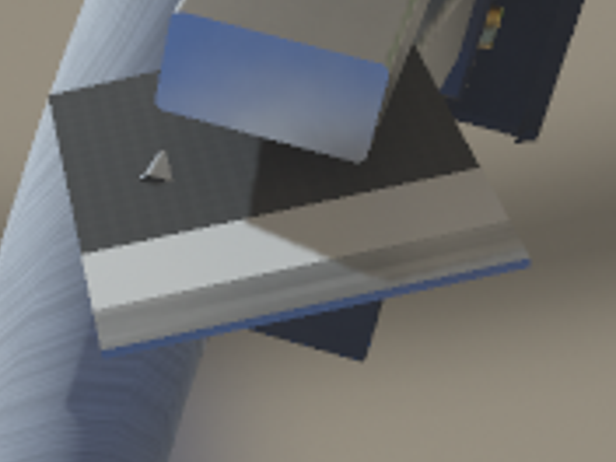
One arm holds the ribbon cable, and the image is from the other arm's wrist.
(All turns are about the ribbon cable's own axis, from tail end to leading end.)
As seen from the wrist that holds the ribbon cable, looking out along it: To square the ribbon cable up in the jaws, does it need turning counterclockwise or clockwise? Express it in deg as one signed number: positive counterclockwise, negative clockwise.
18

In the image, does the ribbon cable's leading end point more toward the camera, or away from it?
toward
